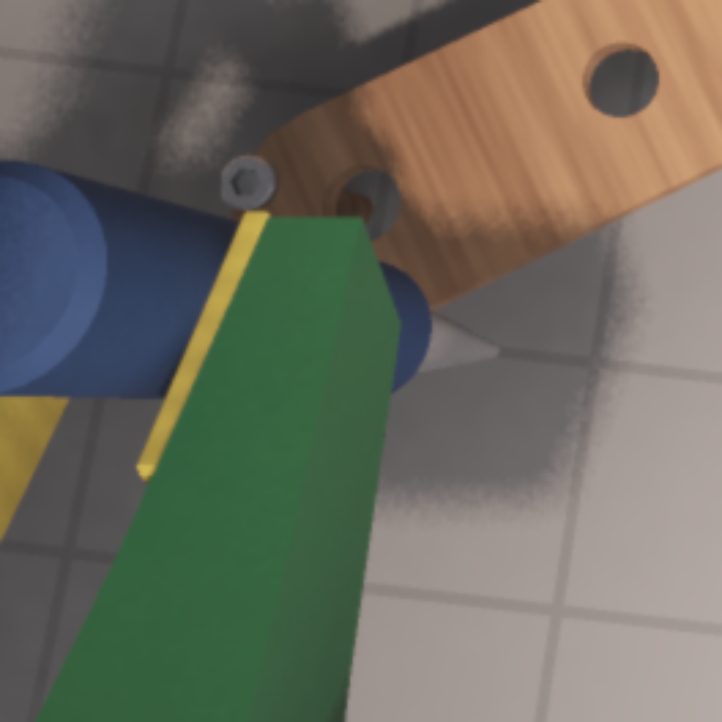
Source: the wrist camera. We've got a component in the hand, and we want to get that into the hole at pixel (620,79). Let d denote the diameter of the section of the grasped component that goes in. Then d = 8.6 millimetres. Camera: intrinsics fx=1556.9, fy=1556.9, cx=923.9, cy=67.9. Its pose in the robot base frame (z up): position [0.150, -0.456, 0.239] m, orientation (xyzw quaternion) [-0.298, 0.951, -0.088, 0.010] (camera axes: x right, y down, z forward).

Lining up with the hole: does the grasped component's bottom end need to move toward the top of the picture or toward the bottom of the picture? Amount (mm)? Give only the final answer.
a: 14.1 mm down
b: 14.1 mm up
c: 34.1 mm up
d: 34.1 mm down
c
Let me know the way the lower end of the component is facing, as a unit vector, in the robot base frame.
[-0.05, 0.02, -1.00]
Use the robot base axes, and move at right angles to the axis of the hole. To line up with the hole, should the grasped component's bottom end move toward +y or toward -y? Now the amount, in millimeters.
-y, 33.8 mm
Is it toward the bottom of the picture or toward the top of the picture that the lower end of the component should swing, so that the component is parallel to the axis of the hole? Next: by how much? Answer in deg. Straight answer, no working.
up, 3°
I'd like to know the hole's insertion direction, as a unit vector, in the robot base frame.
[0.00, 0.00, -1.00]
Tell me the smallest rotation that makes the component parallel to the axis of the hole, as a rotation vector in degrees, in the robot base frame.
[-1, -3, 0]
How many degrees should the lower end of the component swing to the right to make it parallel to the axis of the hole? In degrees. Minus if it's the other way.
-2
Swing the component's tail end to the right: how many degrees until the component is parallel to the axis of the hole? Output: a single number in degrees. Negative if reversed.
2
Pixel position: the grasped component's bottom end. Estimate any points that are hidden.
(491, 350)
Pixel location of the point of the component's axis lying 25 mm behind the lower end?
(420, 340)
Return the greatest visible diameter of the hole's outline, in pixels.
77 px
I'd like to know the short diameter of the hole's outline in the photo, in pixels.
74 px
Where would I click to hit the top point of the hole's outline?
(622, 42)
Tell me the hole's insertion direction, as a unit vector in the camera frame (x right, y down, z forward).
[-0.03, 0.17, 0.98]
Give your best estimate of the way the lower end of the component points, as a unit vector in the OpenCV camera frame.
[0.00, 0.22, 0.98]
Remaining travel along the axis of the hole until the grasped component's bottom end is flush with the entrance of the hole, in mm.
Can't tell exactly from nearly end-on: roughly 5 to 26 mm. A side view would settle it.
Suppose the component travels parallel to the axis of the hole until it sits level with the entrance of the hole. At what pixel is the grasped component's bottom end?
(529, 349)
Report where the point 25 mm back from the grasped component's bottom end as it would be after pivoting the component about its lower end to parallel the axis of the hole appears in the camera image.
(428, 351)
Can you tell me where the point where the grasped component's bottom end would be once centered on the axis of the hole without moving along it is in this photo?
(593, 51)
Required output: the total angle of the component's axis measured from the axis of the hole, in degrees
3°
